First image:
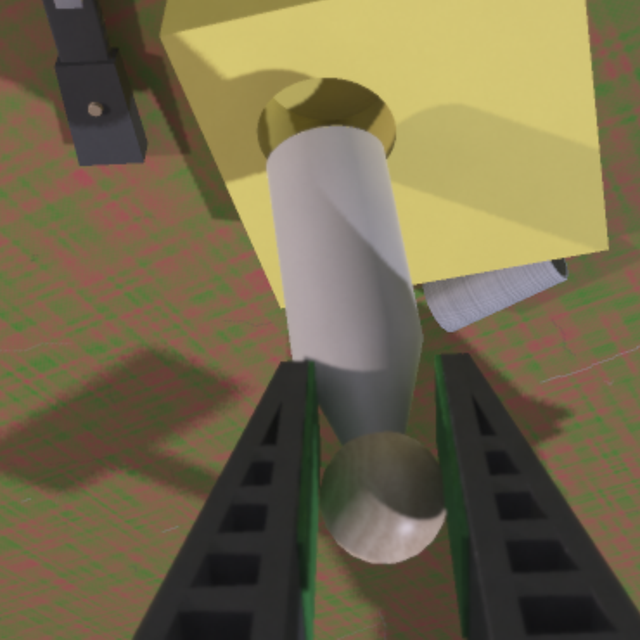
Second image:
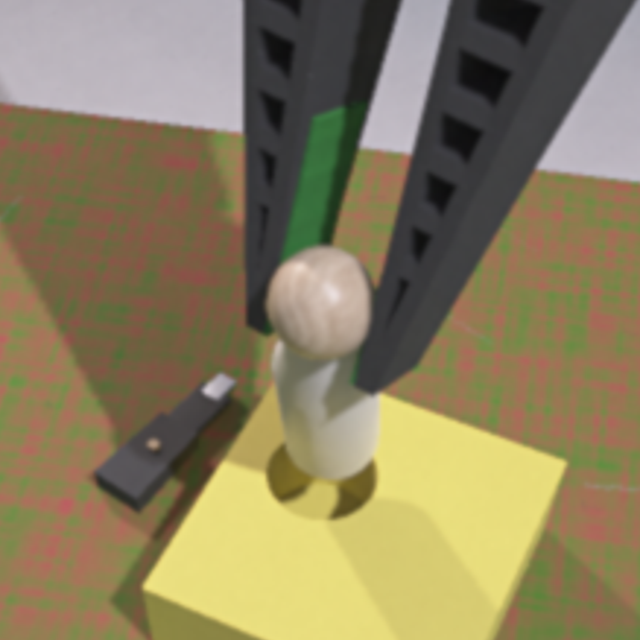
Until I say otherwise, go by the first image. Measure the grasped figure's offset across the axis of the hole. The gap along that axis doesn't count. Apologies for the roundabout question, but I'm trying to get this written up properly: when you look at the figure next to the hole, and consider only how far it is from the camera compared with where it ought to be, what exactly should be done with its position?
Move it farther from the camera
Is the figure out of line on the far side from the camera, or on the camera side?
On the camera side, 3.4 mm.
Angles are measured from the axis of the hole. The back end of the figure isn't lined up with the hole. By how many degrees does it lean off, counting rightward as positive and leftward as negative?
+8°
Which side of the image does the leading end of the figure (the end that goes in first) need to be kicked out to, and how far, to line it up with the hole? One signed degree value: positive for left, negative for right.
-8°
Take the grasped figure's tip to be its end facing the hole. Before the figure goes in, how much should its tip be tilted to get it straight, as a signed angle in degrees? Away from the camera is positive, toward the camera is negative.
+16°
